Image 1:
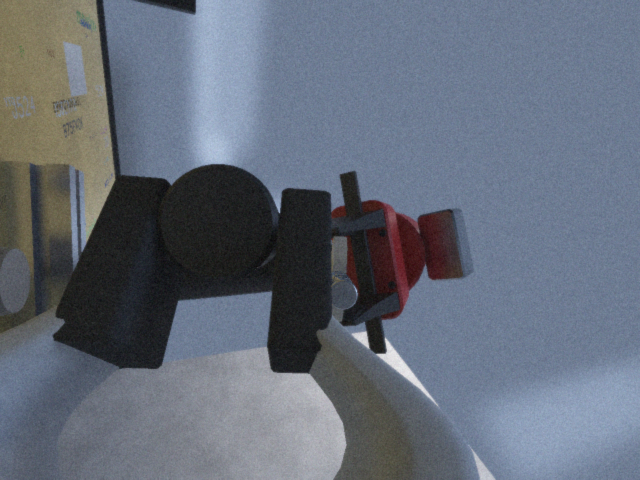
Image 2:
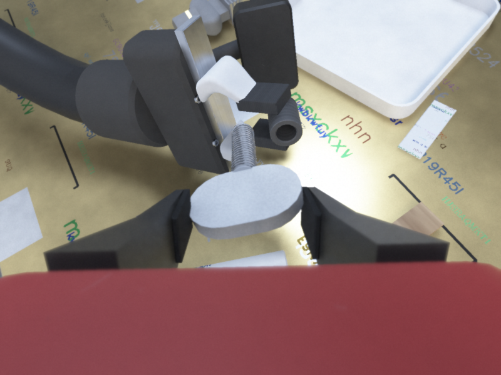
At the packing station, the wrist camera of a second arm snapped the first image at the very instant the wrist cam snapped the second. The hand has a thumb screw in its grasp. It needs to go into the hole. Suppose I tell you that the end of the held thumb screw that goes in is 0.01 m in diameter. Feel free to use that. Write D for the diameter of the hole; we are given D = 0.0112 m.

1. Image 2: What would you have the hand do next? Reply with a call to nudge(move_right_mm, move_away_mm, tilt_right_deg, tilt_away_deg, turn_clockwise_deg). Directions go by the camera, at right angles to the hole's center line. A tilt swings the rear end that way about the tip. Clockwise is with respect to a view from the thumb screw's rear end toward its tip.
nudge(21.0, 26.2, -1, 5, 0)
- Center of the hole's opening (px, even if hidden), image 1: [243, 231]
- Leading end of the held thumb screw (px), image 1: [342, 295]
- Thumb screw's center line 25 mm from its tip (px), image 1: [339, 284]
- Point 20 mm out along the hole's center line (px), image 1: [254, 234]
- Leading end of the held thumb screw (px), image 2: [242, 132]
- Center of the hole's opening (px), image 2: [286, 133]
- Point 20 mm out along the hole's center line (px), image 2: [290, 157]
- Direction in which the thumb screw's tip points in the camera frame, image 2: [-0.03, -0.64, 0.77]
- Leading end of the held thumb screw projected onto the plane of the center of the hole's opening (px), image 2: [242, 96]
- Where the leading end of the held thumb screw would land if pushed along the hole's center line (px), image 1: [362, 314]
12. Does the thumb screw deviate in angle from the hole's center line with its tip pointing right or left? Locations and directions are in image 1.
Left
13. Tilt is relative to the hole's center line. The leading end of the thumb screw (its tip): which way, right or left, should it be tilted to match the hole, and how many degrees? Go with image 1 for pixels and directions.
Right, 5°
